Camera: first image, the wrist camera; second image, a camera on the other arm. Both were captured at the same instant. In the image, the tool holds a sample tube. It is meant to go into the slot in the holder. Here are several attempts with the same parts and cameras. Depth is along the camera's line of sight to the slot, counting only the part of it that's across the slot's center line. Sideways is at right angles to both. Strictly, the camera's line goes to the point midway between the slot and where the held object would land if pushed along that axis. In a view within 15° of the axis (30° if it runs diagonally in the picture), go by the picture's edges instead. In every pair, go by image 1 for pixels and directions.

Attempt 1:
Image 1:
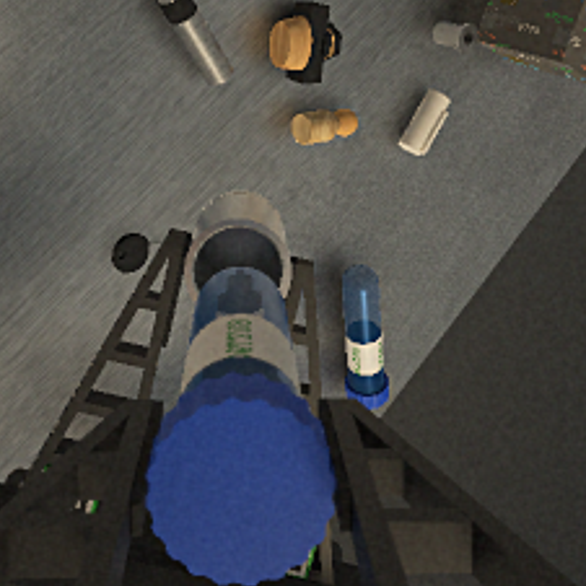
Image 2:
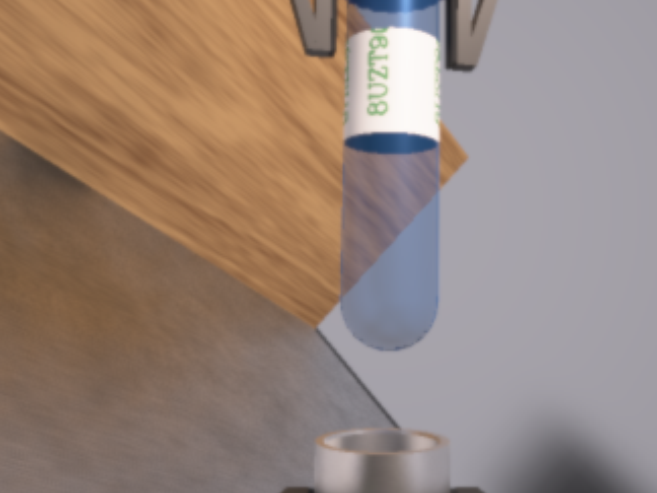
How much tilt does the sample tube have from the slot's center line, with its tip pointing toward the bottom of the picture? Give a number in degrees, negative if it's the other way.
0
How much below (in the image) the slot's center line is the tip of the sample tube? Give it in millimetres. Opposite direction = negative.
2.2
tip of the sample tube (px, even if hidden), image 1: [240, 300]

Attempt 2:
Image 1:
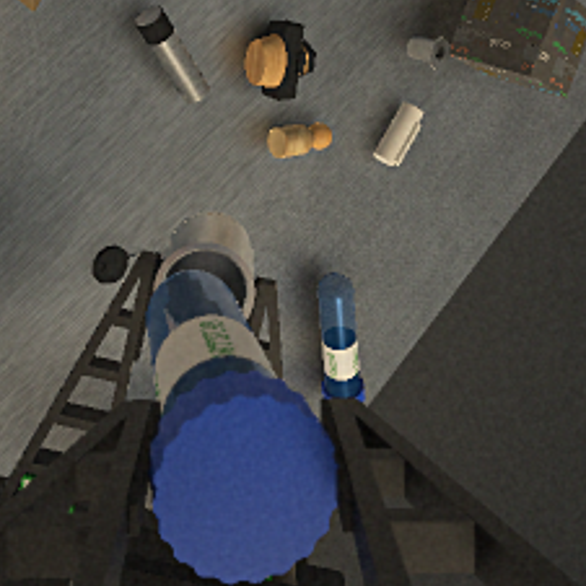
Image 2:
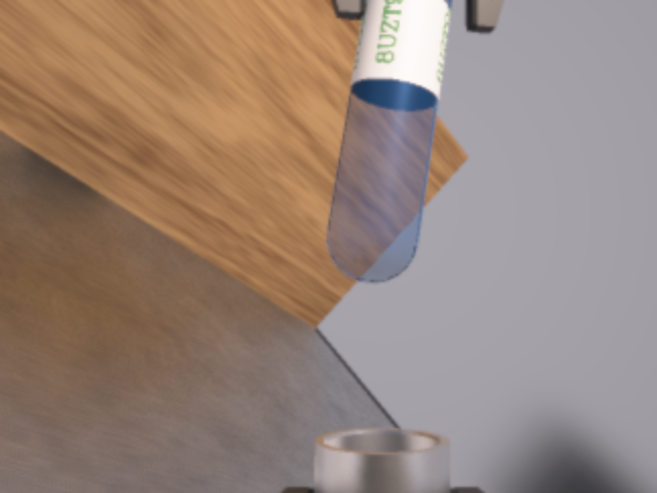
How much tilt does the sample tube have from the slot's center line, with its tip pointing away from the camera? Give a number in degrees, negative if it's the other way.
2
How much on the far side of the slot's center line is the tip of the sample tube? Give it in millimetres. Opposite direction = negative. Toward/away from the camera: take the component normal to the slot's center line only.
-6.3
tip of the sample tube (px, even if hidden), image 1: [188, 304]

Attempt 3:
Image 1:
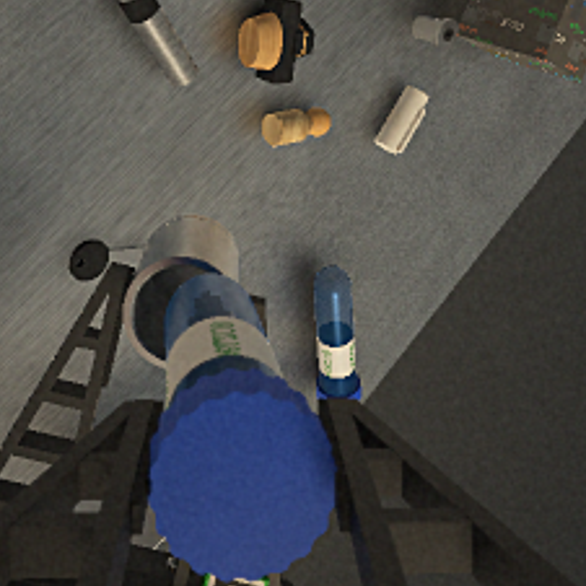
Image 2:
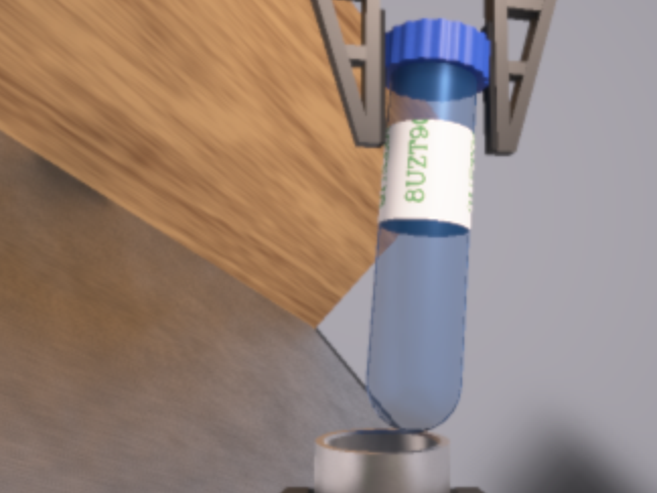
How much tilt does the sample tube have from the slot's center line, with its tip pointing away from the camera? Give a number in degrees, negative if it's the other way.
4
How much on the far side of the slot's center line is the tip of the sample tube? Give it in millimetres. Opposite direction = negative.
-2.8
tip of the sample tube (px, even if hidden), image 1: [208, 308]

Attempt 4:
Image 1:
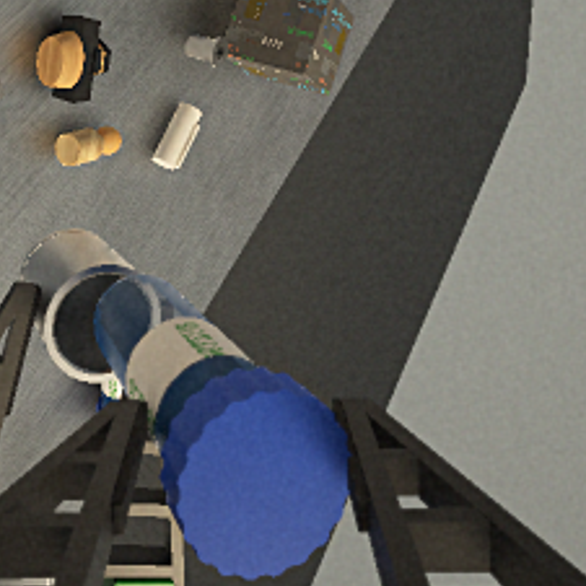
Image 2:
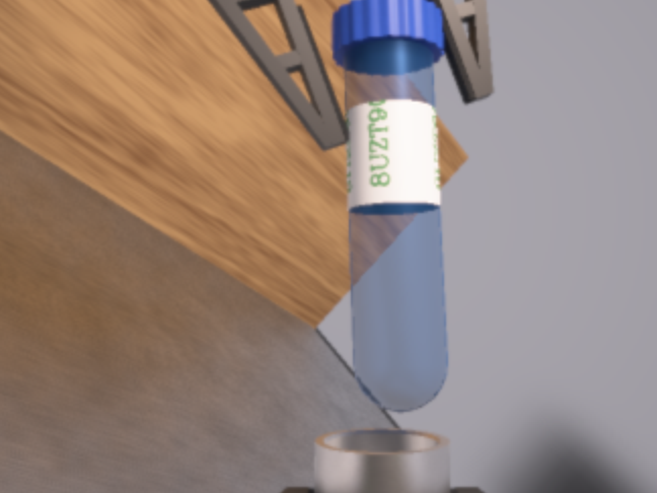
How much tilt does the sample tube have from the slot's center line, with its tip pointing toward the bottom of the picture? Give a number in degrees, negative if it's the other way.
1
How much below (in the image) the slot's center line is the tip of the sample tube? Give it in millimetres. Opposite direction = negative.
-4.3
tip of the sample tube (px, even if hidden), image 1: [131, 309]

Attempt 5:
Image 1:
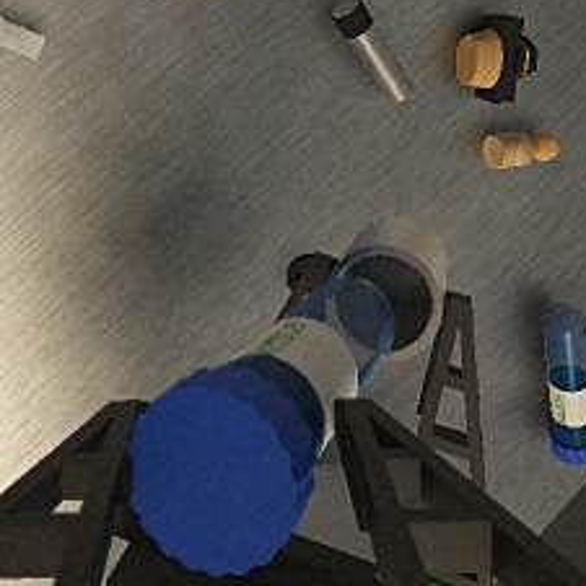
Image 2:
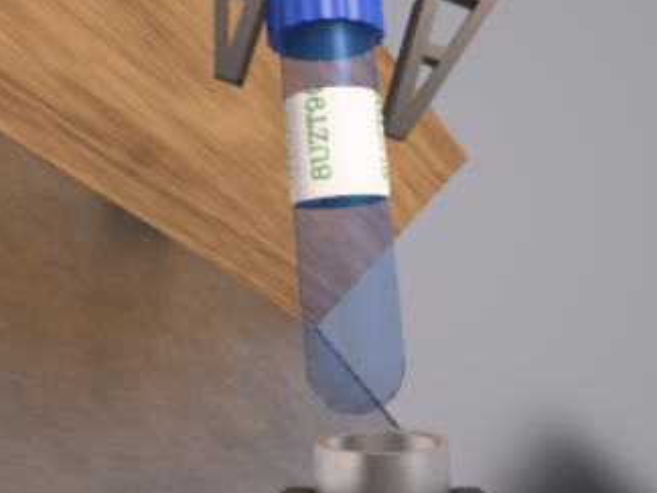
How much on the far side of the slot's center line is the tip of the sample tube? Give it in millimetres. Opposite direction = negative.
2.9
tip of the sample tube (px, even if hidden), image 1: [358, 312]

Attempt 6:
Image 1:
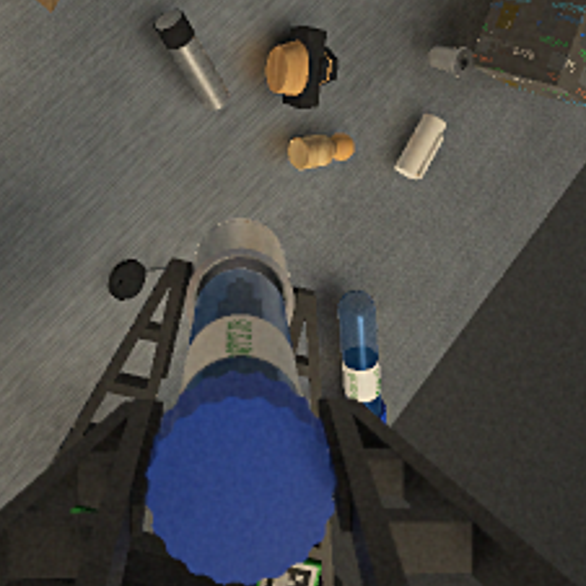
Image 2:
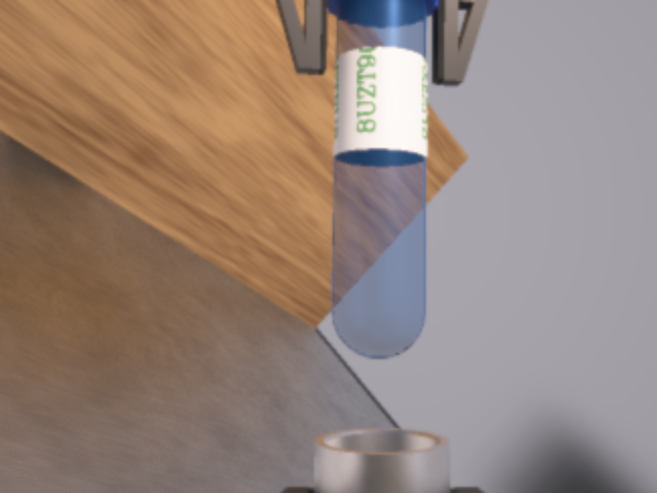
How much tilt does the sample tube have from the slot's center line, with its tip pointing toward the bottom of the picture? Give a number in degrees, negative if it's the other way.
-1
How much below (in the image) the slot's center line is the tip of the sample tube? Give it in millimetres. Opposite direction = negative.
-4.5
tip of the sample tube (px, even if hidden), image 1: [239, 302]
